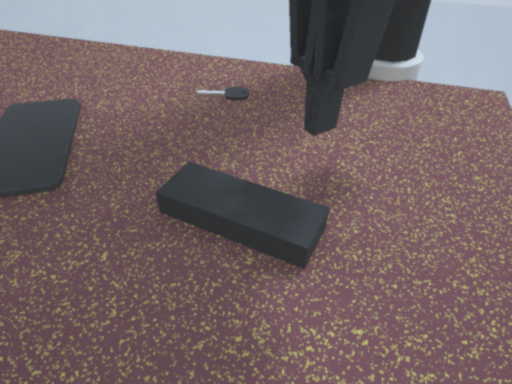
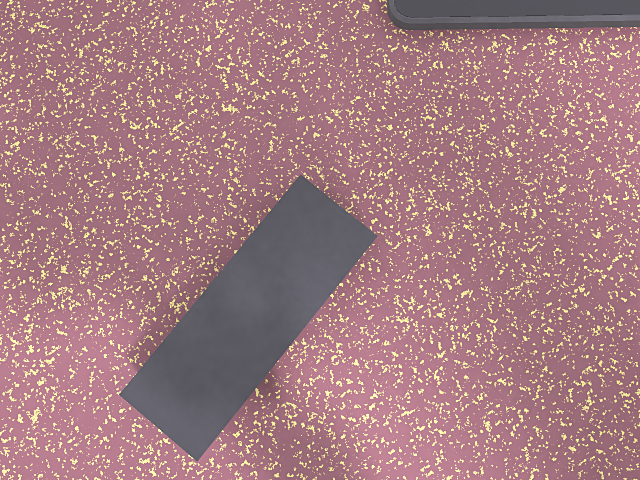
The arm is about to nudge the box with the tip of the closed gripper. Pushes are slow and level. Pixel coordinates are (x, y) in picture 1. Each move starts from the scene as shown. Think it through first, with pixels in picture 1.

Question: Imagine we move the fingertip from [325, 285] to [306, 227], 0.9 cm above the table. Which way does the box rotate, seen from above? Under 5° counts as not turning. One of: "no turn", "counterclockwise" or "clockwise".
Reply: Center of mass: [240, 210]
Looking along the push, its line passes 4.3 cm right of the center of mass.
Pushing on the right turns it counterclockwise.
Answer: counterclockwise

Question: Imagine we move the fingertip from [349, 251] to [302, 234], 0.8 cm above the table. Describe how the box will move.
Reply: Center of mass: [240, 210]
The line of the push goes through the center of mass.
That leaves almost no lever to turn it.
Answer: It slides along with almost no turn.
